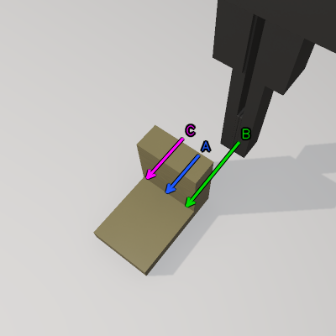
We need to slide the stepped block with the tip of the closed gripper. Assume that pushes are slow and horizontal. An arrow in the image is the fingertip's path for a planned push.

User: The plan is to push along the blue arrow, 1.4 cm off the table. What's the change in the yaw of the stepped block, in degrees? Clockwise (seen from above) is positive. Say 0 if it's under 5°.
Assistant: 0
